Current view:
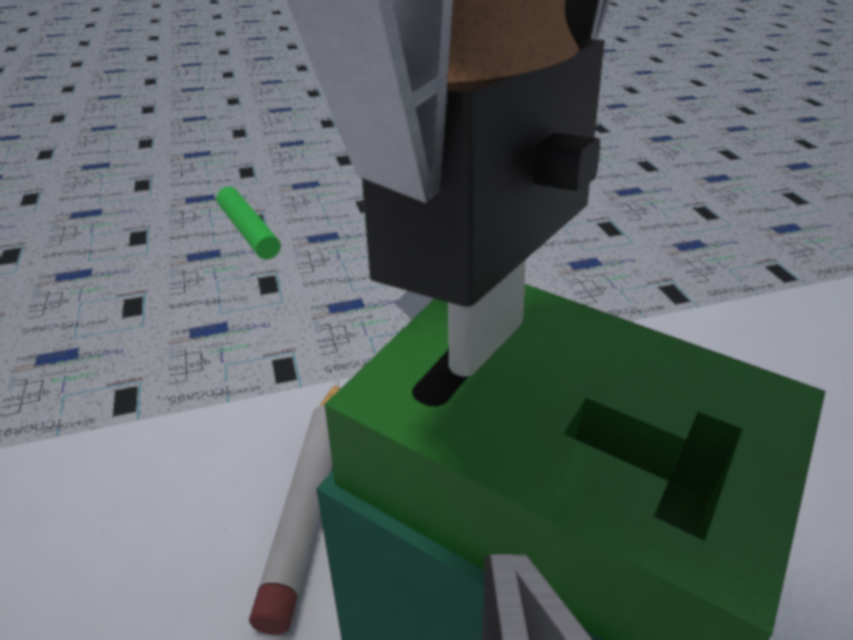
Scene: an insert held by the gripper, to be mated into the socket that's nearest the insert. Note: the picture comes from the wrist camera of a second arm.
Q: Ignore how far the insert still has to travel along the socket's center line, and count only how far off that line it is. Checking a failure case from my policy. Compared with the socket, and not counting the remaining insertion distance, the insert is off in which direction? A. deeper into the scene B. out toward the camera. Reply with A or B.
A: B
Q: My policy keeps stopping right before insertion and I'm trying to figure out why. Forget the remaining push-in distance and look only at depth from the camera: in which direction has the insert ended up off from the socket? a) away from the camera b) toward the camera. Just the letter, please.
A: b
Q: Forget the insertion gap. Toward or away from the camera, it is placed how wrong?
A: Too much toward the camera
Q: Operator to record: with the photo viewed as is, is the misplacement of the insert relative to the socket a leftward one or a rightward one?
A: Rightward
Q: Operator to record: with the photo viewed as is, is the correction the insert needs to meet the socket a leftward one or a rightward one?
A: Leftward
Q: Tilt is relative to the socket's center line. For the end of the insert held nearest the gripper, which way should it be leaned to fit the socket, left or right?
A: right
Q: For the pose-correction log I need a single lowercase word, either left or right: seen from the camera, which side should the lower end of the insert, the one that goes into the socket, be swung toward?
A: left
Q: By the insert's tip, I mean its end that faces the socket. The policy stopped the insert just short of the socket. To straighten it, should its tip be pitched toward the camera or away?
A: Its tip should be pitched away from the camera.
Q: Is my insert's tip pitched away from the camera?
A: No.
